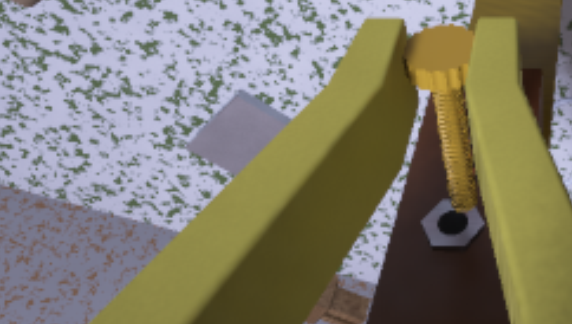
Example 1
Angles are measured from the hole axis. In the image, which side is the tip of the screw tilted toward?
Right
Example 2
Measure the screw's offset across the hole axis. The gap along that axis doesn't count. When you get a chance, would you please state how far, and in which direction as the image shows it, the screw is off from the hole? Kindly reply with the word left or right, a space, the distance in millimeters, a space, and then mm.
right 3.0 mm
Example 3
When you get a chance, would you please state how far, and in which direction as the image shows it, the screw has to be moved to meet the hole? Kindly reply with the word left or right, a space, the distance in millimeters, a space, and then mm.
left 3.0 mm
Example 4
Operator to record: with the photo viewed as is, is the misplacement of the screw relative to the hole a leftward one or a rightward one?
Rightward
